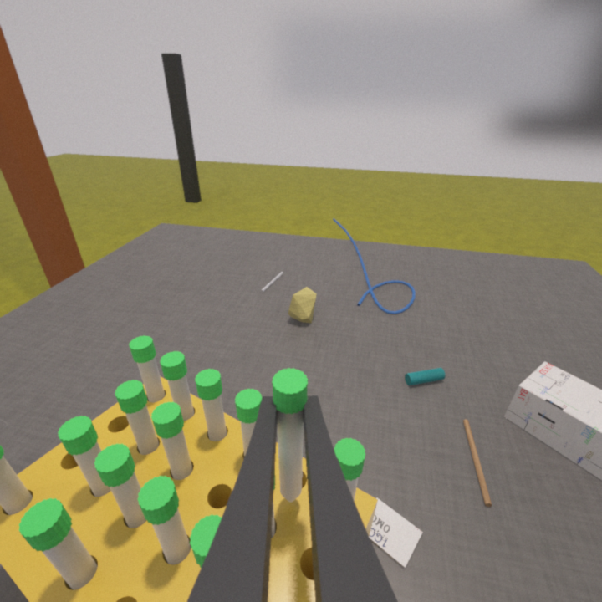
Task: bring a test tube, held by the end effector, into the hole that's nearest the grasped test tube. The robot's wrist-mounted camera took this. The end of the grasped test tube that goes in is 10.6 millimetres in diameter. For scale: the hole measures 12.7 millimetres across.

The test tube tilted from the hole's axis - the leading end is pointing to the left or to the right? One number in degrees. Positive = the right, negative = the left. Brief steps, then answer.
Leading end at (290, 499)
50 mm back along its center line: (290, 434)
If it were straight, that would be at (290, 434)
The difference has a component of 0.2 px to the left
At about 2.37 px/mm, that's 0.2 / 2.37 = 0.1 mm
Its back end leans asin(0.1 / 50) = 0° that way
=> 0
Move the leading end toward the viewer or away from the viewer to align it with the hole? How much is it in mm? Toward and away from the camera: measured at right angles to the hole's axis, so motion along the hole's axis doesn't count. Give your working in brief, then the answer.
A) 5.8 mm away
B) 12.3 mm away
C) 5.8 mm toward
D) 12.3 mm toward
Leading end at (290, 499), hole at (294, 479)
Gap along the axis ≈ 3.3 mm
Pushed straight in, it lands at (290, 503)
Its miss has a component of 23.7 px toward the viewer
Scale that way ≈ 1.92 px/mm
Offset = 23.7 / 1.92 = 12.3 mm
=> B
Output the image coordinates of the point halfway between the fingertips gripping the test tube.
(290, 407)
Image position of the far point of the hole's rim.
(294, 468)
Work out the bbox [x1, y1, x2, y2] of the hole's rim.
[283, 468, 306, 491]
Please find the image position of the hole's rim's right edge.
(306, 479)
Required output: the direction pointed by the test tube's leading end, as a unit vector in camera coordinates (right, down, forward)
[-0.01, 0.85, 0.52]
